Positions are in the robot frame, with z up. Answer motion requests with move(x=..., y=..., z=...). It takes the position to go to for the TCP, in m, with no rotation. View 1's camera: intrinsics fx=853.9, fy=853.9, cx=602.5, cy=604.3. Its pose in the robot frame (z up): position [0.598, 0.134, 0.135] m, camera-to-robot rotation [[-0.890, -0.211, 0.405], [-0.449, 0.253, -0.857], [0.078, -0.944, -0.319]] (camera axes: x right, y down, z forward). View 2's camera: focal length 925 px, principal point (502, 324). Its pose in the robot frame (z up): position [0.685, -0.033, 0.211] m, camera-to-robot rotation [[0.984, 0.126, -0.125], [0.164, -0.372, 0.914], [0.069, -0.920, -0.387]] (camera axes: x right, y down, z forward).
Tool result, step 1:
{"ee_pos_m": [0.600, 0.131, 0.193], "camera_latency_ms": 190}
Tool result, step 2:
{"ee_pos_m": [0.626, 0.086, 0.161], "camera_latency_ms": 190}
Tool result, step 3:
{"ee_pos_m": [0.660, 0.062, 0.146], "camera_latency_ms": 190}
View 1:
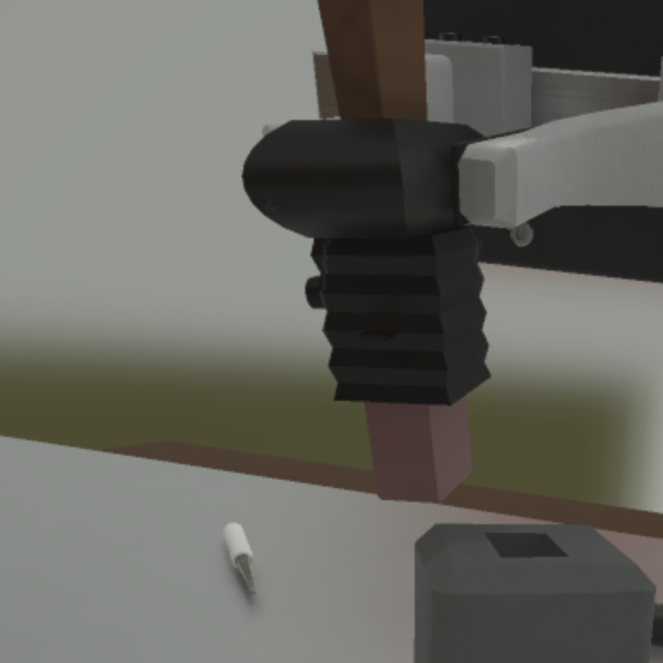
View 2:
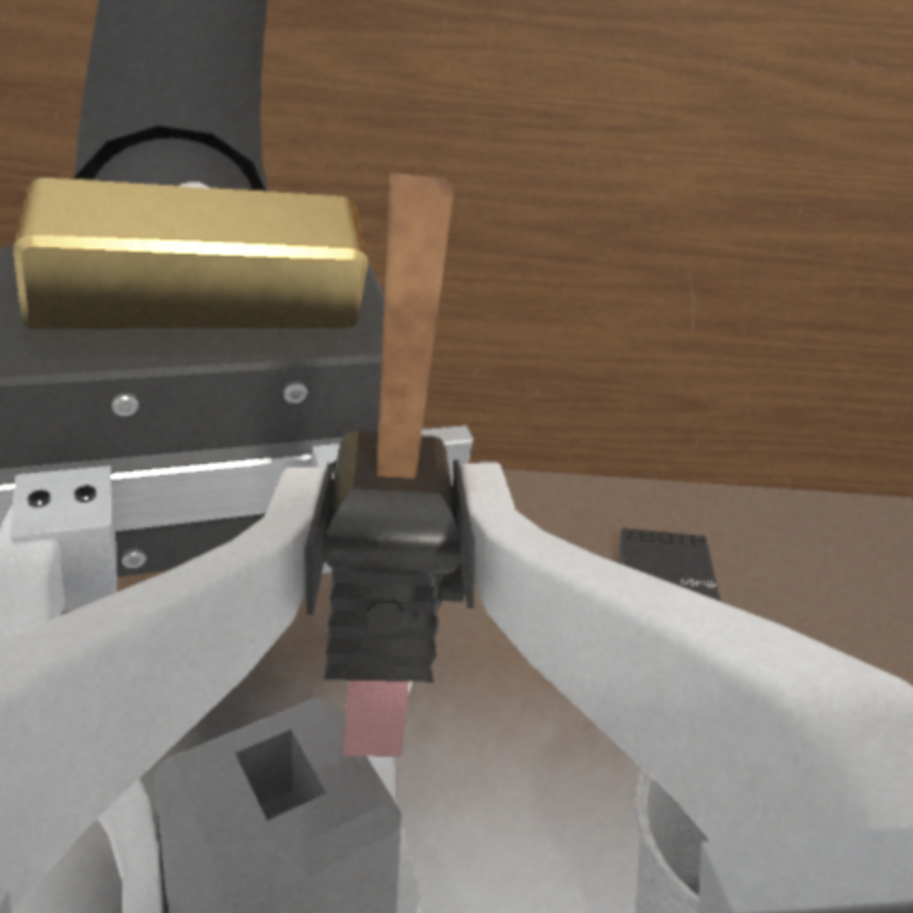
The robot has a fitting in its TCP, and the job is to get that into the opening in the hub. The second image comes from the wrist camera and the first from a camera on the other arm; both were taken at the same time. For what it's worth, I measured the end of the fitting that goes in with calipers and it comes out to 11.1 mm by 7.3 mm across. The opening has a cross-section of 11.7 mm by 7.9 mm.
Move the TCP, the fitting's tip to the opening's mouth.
move(x=0.649, y=0.058, z=0.140)
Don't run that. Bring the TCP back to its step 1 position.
move(x=0.600, y=0.131, z=0.193)
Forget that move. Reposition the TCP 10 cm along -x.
move(x=0.560, y=0.062, z=0.146)
